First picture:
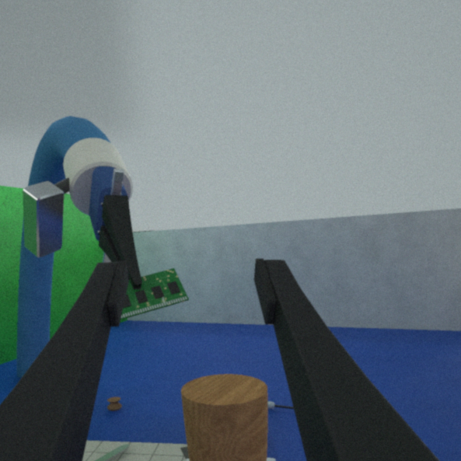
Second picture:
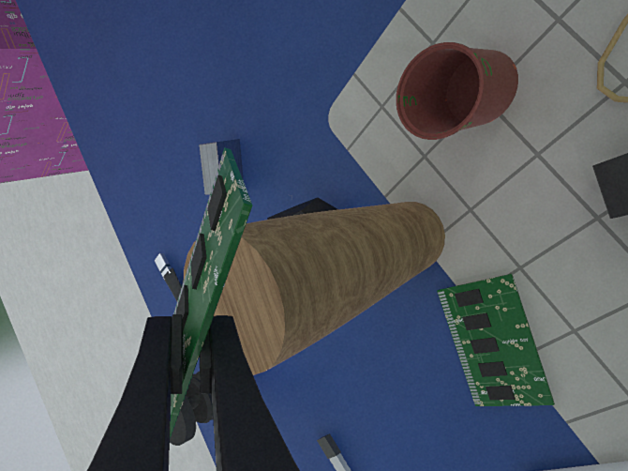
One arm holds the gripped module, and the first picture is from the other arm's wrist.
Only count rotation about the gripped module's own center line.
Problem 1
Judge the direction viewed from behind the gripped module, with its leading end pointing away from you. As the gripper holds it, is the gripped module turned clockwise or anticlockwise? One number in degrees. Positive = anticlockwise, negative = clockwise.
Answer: -16
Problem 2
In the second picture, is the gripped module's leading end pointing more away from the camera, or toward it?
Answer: Away
